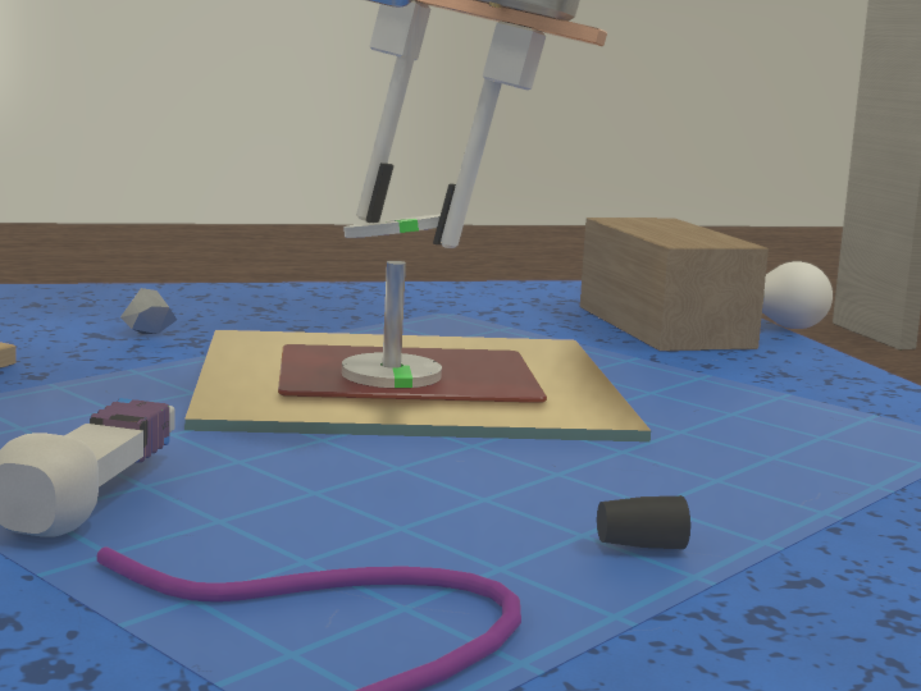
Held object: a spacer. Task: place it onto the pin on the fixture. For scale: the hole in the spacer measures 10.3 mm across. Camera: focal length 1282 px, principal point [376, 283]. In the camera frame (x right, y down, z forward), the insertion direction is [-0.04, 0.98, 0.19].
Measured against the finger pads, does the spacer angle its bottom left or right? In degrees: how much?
Hard to tell from this view: probably between 4° left and 27° right. I'd look again from closer, or from another side.
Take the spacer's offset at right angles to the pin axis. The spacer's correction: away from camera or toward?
Away from the camera.
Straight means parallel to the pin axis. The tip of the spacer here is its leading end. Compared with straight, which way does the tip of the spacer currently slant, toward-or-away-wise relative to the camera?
Toward the camera
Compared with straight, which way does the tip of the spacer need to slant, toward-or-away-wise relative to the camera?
Away from the camera
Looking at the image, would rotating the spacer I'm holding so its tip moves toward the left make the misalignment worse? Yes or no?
No
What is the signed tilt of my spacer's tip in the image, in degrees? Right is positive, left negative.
9°
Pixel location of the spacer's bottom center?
[396, 231]
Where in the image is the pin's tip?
[396, 262]
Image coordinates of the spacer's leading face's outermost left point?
[345, 237]
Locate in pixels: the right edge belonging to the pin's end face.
[405, 262]
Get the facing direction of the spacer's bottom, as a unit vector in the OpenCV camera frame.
[0.12, 0.99, 0.08]
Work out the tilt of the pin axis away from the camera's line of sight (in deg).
80
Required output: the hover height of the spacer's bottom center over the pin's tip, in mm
15.5
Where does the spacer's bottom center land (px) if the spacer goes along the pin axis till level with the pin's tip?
[395, 267]
